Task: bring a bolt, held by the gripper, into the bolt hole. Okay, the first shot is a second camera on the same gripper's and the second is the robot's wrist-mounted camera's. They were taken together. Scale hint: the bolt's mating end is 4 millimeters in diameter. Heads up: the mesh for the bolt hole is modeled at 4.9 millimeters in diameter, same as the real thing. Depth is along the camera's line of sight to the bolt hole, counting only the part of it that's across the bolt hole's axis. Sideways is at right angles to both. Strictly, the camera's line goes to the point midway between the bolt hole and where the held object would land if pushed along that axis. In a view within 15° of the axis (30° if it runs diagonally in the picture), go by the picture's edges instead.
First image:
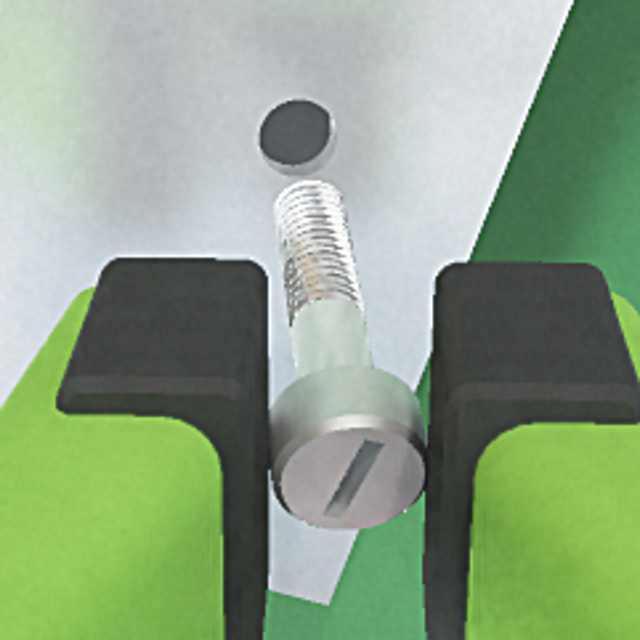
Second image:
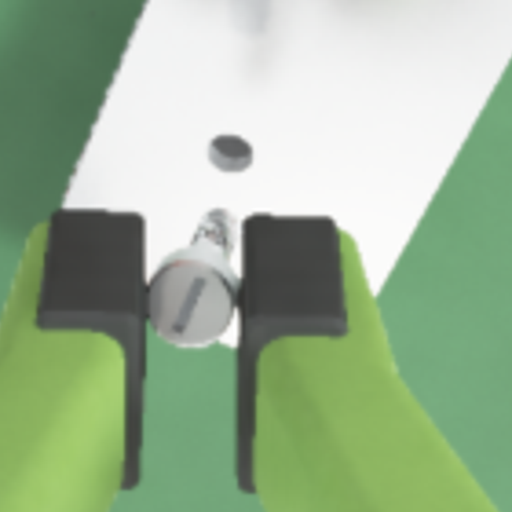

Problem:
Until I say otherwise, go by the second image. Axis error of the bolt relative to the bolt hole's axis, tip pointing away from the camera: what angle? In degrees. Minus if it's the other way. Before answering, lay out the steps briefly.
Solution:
Tip at x=219, y=226
20 mm back along its center line: x=191, y=299
If it were straight, that would be at x=184, y=370
The difference has a component of 61.3 px nearer to the camera
At about 9.22 px/mm, that's 61.3 / 9.22 = 6.6 mm
Its tail end leans asin(6.6 / 20) = 19° that way, so its tip points further from the camera
Final answer: 19
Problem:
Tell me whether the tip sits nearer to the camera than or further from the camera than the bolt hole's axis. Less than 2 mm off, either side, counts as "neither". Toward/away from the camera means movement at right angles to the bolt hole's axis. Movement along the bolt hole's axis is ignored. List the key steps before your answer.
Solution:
The second image: tip at x=219, y=226, bolt hole at x=230, y=153
The first image: tip at x=309, y=207, bolt hole at x=297, y=138
Let g be the gap along the axis, d the offset away from the second image's camera, and s the offset to the right in the second image
s ≈ 0.7 mm
In the second image it looks 6.8 mm out along the axis: 0.58 g + 0.81 d = 6.8
In the first image it looks 3.7 mm out along the axis: 0.27 g - 0.8 d - 0.53 s = 3.7
Solving: g = 12.8 mm, d = -0.8 mm
Final answer: neither
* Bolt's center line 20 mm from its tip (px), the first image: x=349, y=458
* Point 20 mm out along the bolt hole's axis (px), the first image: x=341, y=236
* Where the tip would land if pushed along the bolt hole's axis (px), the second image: x=238, y=149
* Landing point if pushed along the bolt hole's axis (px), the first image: x=284, y=148
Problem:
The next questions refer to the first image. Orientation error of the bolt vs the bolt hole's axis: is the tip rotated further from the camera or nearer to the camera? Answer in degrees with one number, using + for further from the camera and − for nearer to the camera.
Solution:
-18
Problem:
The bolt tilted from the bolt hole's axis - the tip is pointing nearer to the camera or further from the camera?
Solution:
Nearer
